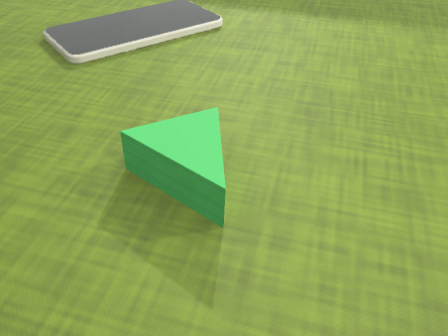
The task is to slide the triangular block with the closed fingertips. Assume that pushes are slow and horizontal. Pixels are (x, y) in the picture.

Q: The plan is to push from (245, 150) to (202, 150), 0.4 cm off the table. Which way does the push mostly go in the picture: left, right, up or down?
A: left

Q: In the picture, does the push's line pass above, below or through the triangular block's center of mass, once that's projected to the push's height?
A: Above it

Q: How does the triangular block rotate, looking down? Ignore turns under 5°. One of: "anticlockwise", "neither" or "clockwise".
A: anticlockwise
